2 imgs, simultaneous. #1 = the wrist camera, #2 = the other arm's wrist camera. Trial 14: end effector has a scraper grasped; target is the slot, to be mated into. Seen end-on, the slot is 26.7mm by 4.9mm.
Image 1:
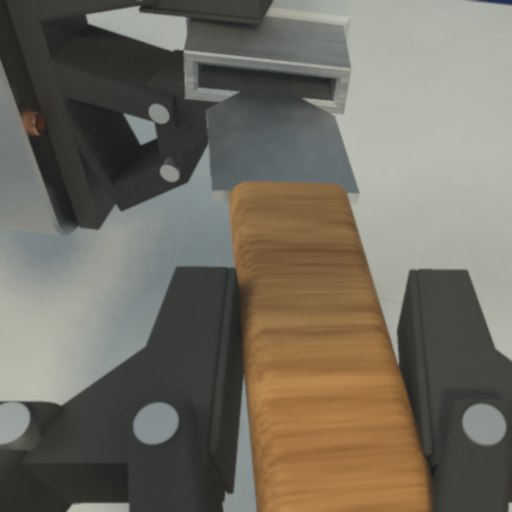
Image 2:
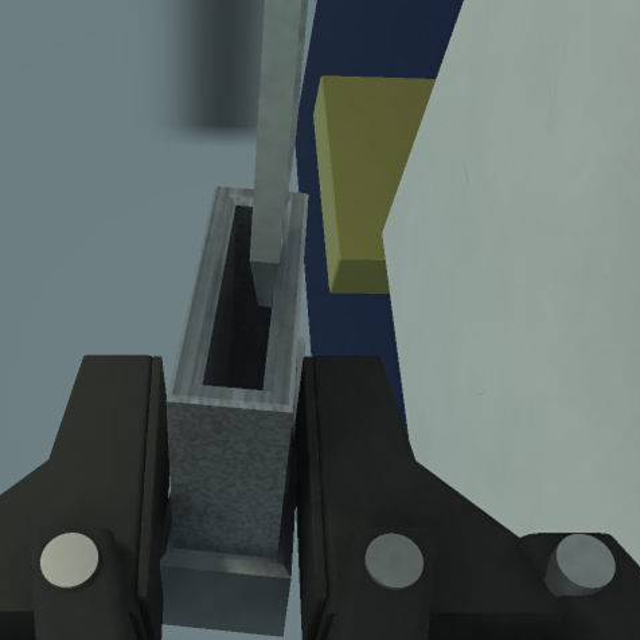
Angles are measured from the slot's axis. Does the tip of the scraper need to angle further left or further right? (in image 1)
Further right
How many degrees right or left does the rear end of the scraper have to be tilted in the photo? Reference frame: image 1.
6° left.
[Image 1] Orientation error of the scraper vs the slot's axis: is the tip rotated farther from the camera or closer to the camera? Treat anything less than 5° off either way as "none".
none
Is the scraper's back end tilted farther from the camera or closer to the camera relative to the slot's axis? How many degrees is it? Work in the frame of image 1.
farther, 1°
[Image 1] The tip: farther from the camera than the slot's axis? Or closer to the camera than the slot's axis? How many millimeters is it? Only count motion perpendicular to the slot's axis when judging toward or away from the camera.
farther, 1.9 mm
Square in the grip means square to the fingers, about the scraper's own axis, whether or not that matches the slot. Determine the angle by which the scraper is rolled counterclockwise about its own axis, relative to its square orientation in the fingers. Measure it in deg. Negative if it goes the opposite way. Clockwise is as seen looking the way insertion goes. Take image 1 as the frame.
-8
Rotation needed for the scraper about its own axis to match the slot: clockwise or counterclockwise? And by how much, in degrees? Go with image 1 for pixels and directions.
counterclockwise, 1°
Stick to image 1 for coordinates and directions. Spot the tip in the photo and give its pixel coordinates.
(267, 95)
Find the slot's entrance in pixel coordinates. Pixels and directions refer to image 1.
(267, 84)
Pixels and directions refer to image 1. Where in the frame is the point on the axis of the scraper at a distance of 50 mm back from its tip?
(302, 274)
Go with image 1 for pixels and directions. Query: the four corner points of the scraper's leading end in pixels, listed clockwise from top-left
(240, 91), (295, 94), (294, 99), (239, 96)
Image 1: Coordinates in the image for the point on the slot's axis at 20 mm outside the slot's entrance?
(267, 141)
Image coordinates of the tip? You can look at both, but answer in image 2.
(269, 273)
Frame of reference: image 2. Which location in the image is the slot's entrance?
(247, 279)
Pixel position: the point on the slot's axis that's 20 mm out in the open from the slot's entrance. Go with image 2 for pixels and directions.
(257, 58)
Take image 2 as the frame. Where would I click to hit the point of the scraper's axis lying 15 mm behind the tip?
(282, 107)
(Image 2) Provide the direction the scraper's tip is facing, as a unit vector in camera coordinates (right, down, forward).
[-0.04, 0.77, 0.64]
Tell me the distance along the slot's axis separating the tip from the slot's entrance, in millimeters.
0.7 mm
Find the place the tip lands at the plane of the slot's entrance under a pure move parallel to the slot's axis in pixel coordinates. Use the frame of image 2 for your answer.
(269, 280)
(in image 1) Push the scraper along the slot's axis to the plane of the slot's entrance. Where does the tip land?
(267, 94)
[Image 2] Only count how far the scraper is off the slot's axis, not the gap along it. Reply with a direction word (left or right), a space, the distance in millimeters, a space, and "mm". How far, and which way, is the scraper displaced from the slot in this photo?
right 1.9 mm
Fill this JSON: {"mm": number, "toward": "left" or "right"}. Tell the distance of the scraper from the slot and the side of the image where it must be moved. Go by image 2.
{"mm": 1.9, "toward": "left"}
